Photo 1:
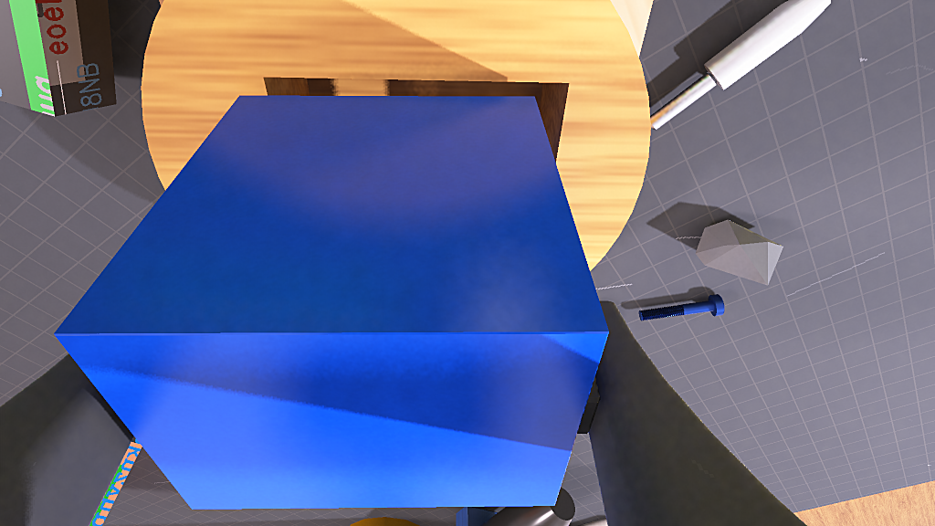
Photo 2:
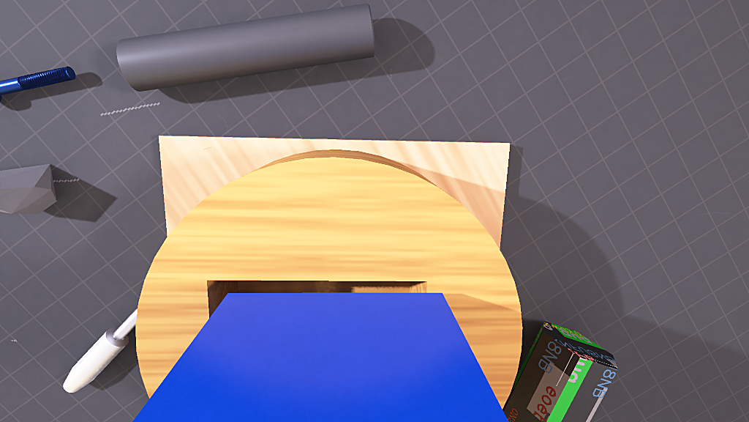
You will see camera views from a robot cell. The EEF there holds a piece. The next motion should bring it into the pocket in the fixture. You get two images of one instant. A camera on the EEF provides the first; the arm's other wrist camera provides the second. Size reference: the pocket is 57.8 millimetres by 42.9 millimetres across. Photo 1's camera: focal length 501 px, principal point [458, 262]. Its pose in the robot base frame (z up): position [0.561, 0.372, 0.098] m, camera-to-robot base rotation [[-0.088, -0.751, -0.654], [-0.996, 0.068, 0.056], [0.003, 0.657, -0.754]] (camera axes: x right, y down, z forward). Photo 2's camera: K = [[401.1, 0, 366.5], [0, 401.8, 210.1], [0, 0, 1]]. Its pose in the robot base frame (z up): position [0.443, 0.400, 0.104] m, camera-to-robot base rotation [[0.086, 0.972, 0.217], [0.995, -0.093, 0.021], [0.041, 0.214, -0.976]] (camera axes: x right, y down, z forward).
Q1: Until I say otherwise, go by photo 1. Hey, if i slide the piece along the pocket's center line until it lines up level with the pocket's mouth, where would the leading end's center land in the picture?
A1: [397, 177]

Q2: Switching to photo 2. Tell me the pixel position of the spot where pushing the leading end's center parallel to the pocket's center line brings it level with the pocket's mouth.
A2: [336, 354]

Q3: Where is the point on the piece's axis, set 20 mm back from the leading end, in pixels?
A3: [332, 415]

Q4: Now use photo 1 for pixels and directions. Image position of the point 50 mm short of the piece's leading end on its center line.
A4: [365, 386]

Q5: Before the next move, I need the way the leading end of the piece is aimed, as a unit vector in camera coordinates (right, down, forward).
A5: [-0.01, -0.66, 0.75]

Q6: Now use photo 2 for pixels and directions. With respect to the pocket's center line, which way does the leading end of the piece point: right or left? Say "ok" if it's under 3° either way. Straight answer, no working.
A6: ok

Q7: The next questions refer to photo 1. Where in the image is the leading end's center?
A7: [395, 186]

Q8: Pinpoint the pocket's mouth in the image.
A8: [420, 178]

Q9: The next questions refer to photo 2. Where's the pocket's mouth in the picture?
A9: [318, 354]

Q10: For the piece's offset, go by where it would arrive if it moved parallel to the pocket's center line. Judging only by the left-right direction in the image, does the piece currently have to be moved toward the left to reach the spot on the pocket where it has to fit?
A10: Yes

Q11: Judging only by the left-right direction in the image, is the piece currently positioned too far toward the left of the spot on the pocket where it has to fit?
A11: No

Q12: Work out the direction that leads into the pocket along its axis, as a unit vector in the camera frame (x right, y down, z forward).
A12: [-0.04, -0.21, 0.98]

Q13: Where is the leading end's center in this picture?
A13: [336, 362]

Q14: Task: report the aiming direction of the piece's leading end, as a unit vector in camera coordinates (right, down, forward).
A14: [-0.03, -0.21, 0.98]

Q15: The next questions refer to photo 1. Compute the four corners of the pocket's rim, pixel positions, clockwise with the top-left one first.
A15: [263, 77], [569, 83], [540, 255], [304, 252]

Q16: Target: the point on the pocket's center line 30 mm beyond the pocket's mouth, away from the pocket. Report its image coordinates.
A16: [410, 270]

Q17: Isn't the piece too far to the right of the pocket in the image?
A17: No
